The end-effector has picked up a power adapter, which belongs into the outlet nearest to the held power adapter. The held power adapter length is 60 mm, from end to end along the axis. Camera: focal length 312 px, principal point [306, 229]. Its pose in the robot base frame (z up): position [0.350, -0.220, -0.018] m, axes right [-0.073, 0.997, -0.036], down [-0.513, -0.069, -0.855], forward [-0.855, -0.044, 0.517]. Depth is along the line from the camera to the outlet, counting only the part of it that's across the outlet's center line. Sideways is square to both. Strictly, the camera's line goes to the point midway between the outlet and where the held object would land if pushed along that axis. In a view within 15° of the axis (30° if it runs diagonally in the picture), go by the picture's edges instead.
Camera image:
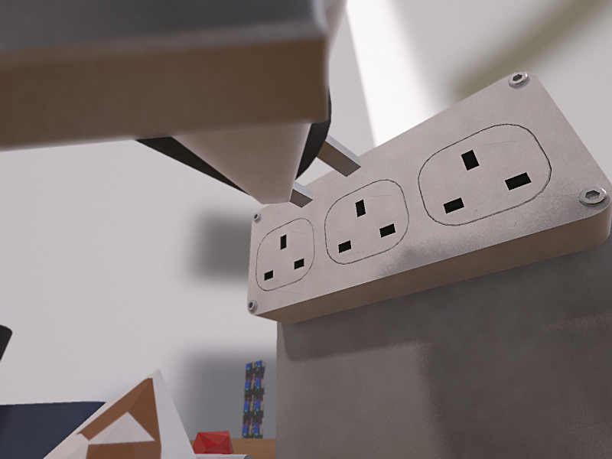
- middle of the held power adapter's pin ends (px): [327, 165]
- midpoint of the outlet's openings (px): [362, 221]
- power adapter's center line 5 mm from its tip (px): [317, 158]
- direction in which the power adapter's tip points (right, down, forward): [0.73, 0.34, 0.59]
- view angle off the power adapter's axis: 56°
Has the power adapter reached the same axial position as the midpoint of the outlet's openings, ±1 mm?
no
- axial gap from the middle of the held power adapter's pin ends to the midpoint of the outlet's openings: 4.1 cm
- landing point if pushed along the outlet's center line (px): [379, 212]
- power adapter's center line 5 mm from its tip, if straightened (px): [319, 157]
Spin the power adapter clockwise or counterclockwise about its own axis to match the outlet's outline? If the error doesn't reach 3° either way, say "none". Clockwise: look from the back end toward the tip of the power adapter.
none
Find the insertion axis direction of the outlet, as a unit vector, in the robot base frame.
[-0.82, 0.57, 0.00]
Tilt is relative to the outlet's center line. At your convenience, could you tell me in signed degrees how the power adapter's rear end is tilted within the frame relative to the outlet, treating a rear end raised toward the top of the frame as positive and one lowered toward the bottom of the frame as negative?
-7°
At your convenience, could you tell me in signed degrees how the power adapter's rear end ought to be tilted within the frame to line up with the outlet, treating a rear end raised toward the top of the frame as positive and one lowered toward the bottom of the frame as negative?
+7°
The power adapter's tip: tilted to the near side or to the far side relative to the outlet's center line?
near side
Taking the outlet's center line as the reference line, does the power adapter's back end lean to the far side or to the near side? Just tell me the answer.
far side
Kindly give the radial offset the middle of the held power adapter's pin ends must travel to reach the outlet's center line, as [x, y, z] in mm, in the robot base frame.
[-5.2, -7.5, -0.8]
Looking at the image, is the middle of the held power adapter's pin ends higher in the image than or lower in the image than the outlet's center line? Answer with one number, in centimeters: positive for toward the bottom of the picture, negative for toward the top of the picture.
-0.8
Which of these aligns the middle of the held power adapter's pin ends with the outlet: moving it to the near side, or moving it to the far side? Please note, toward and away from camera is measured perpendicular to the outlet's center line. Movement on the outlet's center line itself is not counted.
far side
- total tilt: 8°
